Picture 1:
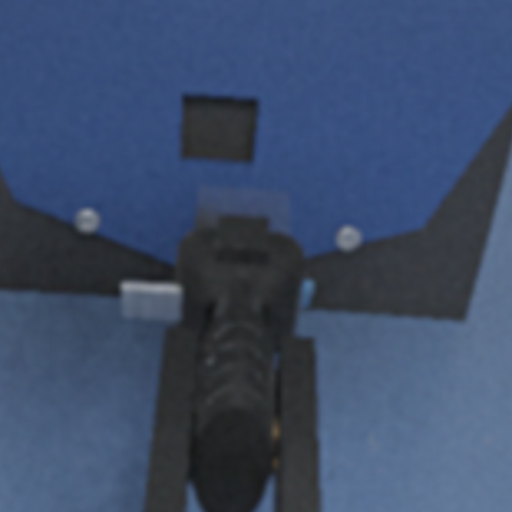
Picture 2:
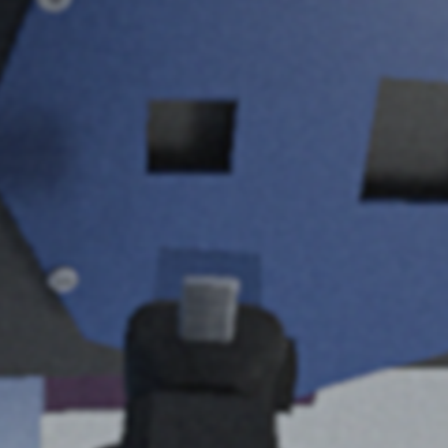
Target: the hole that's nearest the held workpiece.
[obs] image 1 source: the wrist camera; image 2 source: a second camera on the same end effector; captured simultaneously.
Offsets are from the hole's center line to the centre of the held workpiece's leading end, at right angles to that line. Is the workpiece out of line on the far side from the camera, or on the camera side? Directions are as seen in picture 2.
On the far side from the camera, 5.8 mm.
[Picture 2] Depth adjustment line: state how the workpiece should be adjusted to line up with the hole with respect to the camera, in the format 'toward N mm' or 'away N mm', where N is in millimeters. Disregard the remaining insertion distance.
toward 5.8 mm
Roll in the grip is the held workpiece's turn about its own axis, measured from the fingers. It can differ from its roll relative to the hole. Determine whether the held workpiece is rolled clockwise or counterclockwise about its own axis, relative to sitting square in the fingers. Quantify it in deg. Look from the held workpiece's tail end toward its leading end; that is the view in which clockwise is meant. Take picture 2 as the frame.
0°
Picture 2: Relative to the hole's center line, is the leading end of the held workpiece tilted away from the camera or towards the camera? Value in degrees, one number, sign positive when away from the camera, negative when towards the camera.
+1
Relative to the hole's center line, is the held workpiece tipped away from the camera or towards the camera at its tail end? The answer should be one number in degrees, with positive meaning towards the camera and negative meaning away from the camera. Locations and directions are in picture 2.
+1
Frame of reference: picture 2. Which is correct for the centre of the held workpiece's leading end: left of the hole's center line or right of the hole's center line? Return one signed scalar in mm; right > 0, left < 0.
-0.9
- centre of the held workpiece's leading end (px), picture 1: [241, 221]
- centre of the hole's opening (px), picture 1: [218, 130]
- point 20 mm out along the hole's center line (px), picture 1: [214, 171]
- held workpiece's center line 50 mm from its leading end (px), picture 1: [232, 435]
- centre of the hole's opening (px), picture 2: [190, 137]
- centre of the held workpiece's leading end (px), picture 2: [207, 287]
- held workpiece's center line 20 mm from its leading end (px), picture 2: [203, 370]
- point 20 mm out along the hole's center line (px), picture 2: [199, 193]
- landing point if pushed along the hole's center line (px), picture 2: [189, 164]
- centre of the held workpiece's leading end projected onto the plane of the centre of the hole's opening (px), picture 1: [245, 132]
